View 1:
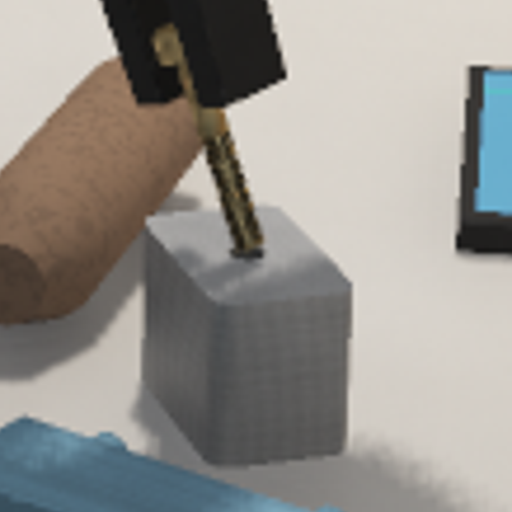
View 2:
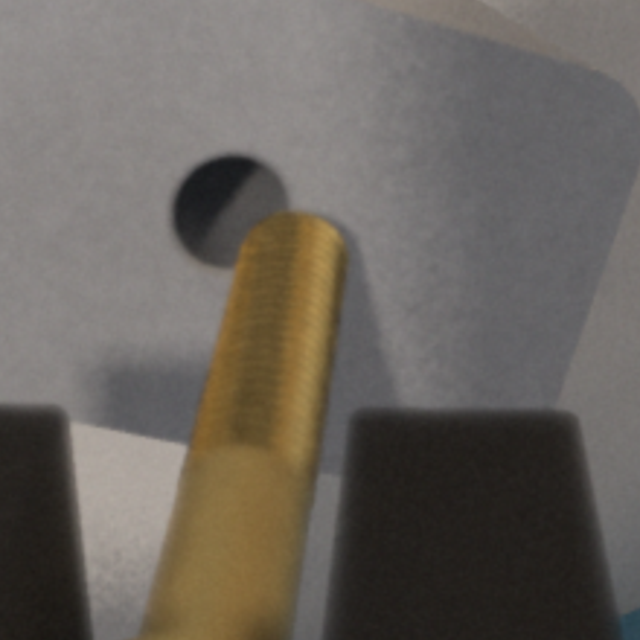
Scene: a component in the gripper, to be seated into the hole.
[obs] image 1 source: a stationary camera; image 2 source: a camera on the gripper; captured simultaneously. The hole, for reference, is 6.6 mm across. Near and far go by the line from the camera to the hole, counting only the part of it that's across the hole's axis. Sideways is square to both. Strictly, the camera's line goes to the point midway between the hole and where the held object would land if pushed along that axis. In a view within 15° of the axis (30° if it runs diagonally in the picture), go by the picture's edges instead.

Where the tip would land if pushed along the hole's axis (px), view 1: [249, 259]
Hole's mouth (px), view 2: [232, 214]
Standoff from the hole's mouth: 2.6 mm
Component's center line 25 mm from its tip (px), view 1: [209, 117]
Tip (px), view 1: [249, 246]
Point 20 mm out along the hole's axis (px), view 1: [250, 149]
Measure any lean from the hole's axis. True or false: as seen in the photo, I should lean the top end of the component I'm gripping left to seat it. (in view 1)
False
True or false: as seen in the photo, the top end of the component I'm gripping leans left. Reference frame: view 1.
True
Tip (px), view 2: [295, 256]
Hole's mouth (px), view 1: [247, 252]
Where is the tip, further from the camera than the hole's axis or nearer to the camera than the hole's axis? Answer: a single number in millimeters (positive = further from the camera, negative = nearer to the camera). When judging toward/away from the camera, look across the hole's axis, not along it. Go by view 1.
-3.5
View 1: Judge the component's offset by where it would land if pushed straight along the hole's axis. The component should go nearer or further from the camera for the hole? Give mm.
Further, 3.5 mm.
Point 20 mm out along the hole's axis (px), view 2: [299, 338]
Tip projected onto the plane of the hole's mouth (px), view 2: [286, 242]
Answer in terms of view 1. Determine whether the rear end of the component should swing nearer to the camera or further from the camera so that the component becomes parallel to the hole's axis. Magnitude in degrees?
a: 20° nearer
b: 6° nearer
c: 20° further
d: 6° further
b
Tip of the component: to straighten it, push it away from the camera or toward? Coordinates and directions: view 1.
Away
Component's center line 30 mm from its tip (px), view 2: [219, 622]
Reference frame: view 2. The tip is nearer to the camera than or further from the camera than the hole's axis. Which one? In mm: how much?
Further, 3.0 mm
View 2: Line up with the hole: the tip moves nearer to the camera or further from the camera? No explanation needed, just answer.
Nearer
